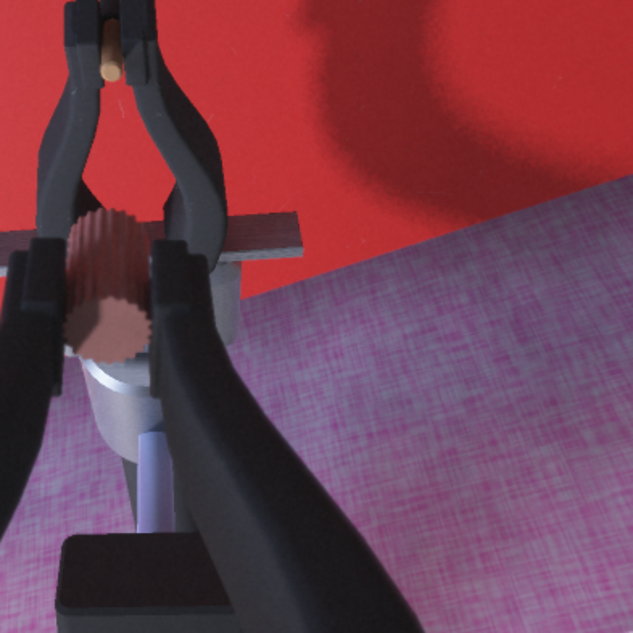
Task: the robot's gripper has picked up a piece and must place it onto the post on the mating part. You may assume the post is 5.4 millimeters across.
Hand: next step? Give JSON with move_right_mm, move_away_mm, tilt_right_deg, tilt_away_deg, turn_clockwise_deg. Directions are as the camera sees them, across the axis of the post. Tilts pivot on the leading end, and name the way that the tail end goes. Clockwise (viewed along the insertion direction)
{"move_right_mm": 0.0, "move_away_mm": 0.0, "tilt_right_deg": 0, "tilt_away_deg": 0, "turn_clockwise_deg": 0}
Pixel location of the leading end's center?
x=108, y=240
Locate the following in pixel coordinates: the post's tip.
x=111, y=72
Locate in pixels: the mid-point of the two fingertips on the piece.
x=108, y=284
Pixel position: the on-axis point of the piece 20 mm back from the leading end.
x=107, y=314
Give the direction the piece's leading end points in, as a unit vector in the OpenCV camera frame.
[-0.01, -0.54, 0.84]
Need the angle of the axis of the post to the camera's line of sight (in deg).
27°
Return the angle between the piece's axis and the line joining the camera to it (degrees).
37°
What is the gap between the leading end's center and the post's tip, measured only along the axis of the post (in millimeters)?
67.3 mm
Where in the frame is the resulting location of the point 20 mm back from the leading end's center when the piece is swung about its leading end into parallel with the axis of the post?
x=107, y=314
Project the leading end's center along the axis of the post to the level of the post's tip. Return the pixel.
x=111, y=72
